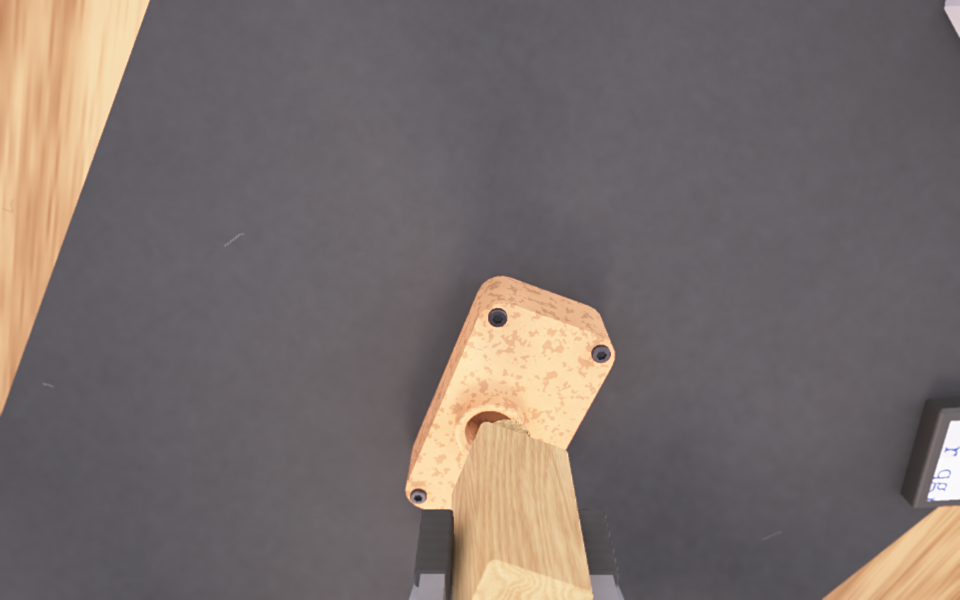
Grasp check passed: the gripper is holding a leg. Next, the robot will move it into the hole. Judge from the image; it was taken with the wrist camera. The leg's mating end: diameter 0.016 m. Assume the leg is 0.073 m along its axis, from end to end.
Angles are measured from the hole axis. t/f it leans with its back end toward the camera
true
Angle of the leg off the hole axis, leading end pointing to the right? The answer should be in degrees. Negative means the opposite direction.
-1
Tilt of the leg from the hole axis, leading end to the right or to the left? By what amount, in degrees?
Left, 1°
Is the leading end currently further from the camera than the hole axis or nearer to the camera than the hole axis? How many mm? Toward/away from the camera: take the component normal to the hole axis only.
Nearer, 6.8 mm
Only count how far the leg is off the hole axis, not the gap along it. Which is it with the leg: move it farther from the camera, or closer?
Move it farther from the camera, 6.8 mm.
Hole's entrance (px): (490, 435)
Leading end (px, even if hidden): (506, 442)
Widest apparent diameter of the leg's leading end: 47 px
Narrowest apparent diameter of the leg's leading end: 43 px
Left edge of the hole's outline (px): (464, 436)
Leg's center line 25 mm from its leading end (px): (510, 485)
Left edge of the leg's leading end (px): (482, 442)
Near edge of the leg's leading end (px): (505, 420)
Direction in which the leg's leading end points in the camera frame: [0.00, -0.24, 0.97]
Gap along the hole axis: 12.5 mm
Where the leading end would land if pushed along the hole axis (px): (504, 418)
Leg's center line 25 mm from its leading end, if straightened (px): (508, 500)
